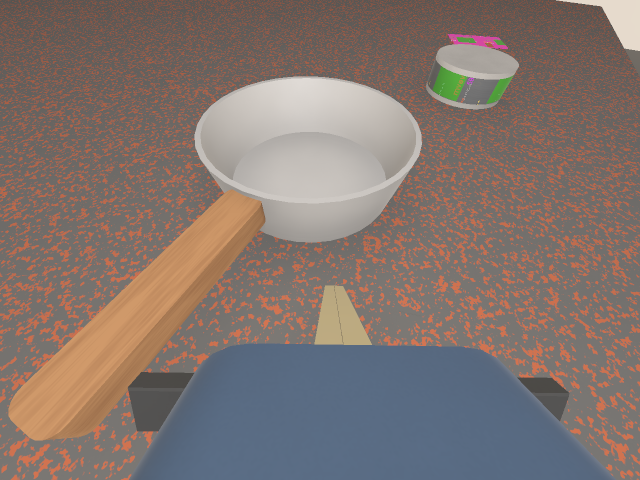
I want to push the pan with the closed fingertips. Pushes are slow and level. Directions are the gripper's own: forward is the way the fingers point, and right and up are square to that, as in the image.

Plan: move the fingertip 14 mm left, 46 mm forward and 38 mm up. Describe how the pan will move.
It slides along with almost no turn.

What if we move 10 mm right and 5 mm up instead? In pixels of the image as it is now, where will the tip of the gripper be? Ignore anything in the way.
(352, 283)
